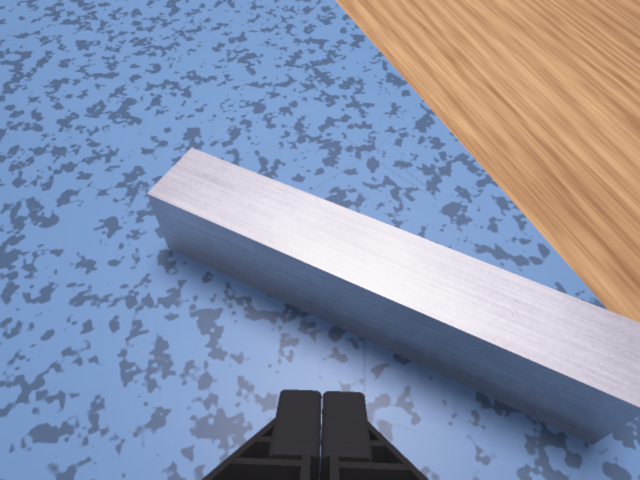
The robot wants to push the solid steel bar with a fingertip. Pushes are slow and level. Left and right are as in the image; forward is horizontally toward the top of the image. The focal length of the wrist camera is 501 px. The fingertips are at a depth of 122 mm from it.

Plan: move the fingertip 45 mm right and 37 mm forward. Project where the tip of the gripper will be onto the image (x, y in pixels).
(476, 291)

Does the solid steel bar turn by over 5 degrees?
Yes.

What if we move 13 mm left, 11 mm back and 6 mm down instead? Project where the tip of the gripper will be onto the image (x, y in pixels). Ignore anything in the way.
(268, 475)

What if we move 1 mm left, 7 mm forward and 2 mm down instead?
(318, 396)

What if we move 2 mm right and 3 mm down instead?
(328, 425)

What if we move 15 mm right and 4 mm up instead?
(384, 416)

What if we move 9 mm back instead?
(321, 460)
